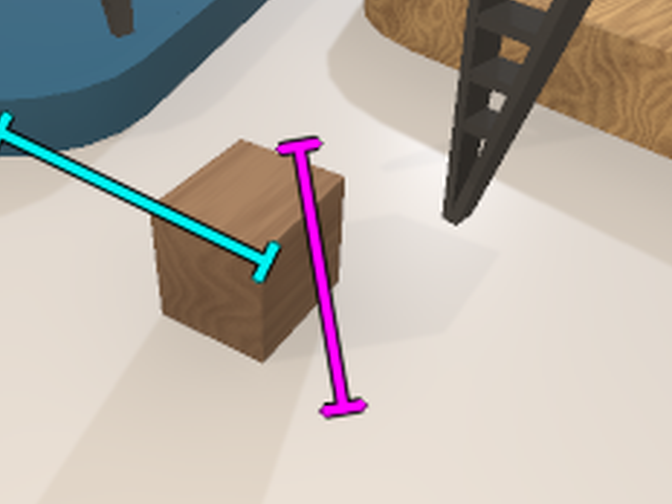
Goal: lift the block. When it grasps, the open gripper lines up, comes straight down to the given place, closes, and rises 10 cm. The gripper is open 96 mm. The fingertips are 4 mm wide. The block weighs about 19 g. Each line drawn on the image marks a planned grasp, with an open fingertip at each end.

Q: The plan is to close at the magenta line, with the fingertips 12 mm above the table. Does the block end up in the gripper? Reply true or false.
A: false
